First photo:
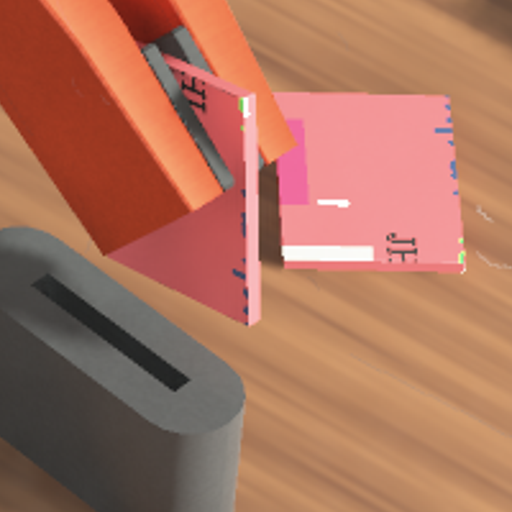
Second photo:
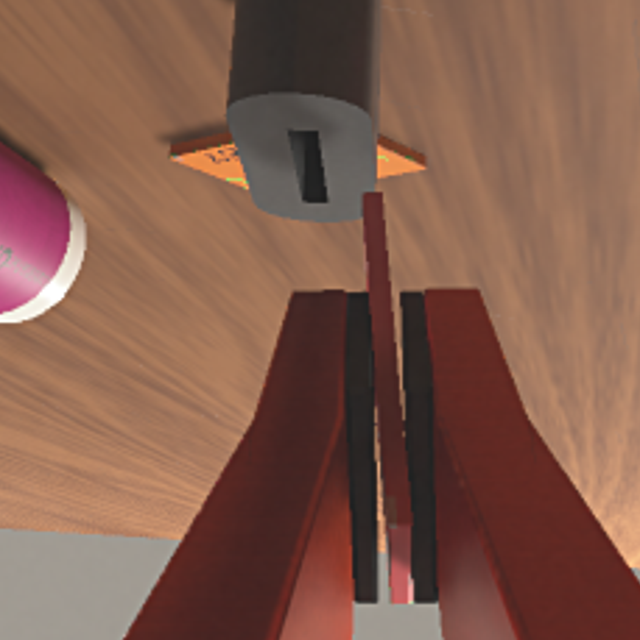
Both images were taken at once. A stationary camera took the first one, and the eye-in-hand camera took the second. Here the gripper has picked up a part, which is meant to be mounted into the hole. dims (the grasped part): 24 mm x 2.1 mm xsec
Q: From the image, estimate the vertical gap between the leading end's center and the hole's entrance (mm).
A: 6.7 mm
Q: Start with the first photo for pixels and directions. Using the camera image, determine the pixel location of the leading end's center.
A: (182, 289)
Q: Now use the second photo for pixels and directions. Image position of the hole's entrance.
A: (309, 169)
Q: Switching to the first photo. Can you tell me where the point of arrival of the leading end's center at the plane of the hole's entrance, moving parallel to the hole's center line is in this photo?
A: (179, 326)
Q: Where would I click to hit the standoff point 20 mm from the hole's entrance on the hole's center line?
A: (118, 217)
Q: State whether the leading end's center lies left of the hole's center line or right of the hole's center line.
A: right
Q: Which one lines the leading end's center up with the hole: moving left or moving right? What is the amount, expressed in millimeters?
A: left, 8.5 mm
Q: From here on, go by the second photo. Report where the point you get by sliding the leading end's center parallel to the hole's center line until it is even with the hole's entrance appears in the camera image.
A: (376, 186)
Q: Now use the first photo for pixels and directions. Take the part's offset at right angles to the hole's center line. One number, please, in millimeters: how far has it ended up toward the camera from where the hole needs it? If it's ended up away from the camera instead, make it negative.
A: -1.8 mm
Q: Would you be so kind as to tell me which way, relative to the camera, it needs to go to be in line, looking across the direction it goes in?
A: Toward the camera
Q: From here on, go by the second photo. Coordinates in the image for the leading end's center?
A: (374, 247)
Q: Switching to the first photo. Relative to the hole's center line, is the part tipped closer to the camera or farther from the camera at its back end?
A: farther
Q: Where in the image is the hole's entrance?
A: (110, 332)
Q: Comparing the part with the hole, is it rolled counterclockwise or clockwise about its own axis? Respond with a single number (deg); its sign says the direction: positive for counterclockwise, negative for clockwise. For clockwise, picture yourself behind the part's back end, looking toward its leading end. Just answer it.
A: 0
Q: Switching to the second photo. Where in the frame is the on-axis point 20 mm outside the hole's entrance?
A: (298, 364)
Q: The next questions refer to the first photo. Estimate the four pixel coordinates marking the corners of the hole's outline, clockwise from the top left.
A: (30, 284), (47, 273), (191, 380), (174, 392)
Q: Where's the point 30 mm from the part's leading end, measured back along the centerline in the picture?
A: (176, 77)
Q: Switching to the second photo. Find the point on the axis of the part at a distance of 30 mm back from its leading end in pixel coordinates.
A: (398, 545)
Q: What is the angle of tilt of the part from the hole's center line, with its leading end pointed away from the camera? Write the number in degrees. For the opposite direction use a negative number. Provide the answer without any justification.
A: 13
